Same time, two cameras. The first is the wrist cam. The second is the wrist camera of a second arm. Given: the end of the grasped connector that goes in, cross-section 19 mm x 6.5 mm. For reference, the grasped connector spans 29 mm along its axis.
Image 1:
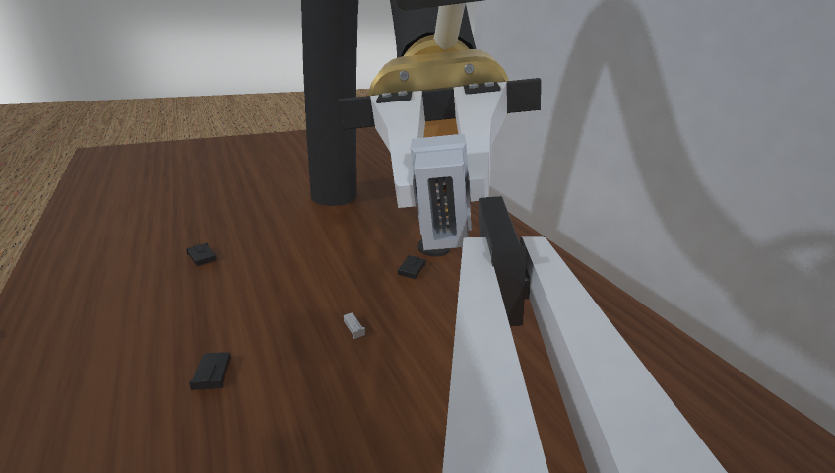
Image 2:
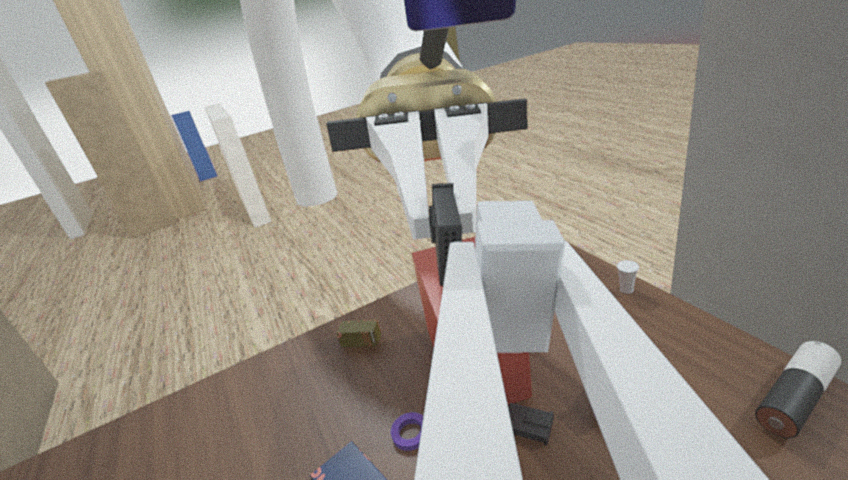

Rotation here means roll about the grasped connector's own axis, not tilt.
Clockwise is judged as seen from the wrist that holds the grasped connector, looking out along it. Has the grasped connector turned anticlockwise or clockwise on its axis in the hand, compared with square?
Anticlockwise
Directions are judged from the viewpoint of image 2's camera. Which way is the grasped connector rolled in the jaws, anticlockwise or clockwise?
Clockwise
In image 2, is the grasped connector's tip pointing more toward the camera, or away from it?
Toward
